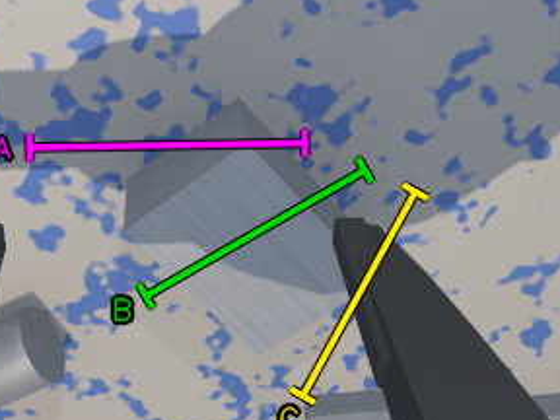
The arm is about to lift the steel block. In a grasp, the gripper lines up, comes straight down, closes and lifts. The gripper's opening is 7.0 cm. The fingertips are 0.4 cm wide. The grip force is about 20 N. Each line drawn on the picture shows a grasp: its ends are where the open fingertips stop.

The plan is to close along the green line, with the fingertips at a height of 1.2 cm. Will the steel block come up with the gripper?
Yes
